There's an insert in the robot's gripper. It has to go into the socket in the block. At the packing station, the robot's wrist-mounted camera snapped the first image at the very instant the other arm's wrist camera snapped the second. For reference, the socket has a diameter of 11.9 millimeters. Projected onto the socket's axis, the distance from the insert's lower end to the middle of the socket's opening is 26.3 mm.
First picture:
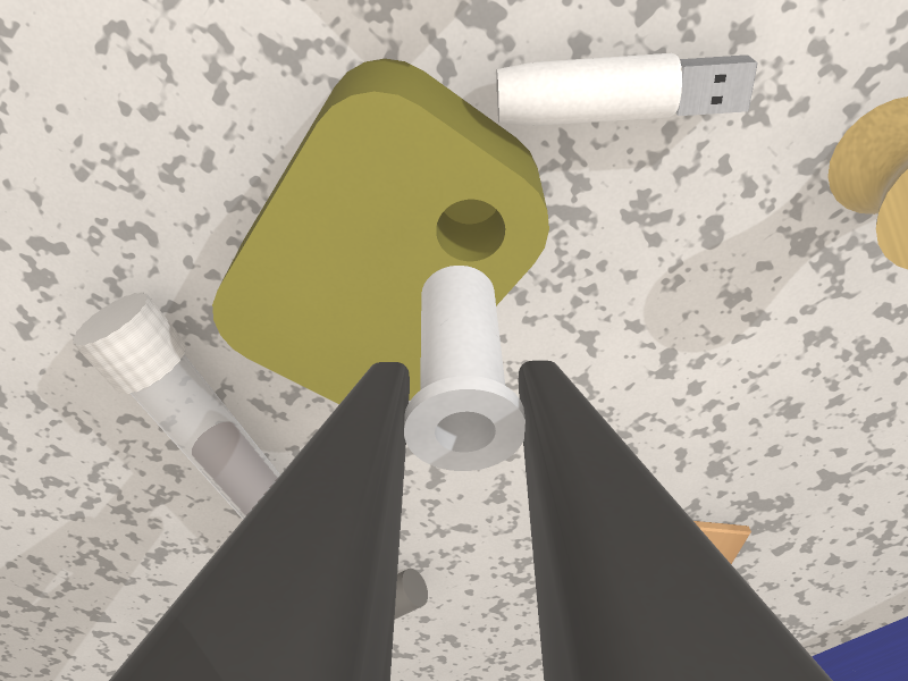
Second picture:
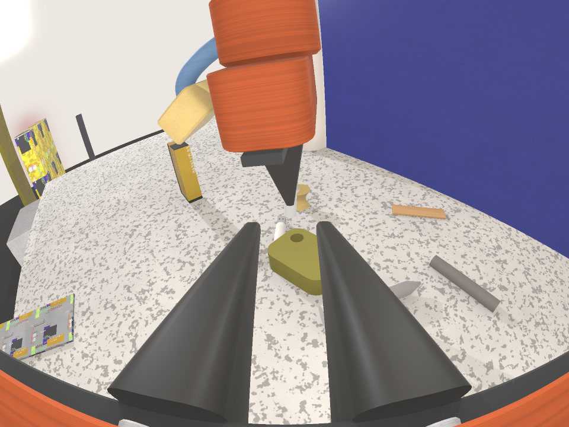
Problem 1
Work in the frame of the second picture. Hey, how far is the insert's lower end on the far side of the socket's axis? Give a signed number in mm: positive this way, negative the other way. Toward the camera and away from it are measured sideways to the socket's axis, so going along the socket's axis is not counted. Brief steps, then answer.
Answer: The second picture: tip at (290, 214), socket at (297, 237)
The first picture: tip at (458, 295), socket at (470, 231)
Let g be the gap along the axis, d the offset away from the second picture's camera, and s the offset to the right in the second picture
s ≈ -4.2 mm
In the second picture it looks 19.1 mm out along the axis: 0.76 g + 0.64 d + 0.01 s = 19.1
In the first picture it looks -2.0 mm across the axis (right is positive): 0.99 d + 0.12 s = -2.0
Solving: g = 26.5 mm, d = -1.5 mm
Answer: -1.5
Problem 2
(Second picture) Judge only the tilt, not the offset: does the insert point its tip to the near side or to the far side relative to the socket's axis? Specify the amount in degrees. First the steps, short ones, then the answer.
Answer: Tip at (290, 214)
10 mm back along its center line: (290, 204)
If it were straight, that would be at (289, 204)
The difference has a component of 0.1 px to the far side
At about 0.69 px/mm, that's 0.1 / 0.69 = 0.1 mm
Its tail end leans asin(0.1 / 10) = 1° that way, so its tip points to the near side
Answer: 1 degree to the near side
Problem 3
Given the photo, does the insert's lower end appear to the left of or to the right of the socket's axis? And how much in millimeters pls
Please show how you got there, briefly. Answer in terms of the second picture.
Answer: Tip at (290, 214), socket at (297, 237)
Gap along the axis ≈ 26.3 mm
Pushed straight in, it lands at (292, 239)
Its miss has a component of 4.8 px left
Scale that way ≈ 1.15 px/mm
Offset = 4.8 / 1.15 = 4.2 mm
Answer: 4.2 mm left
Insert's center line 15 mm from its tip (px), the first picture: (462, 370)
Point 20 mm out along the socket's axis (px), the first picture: (472, 294)
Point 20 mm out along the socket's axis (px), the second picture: (295, 219)
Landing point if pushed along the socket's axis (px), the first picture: (458, 210)
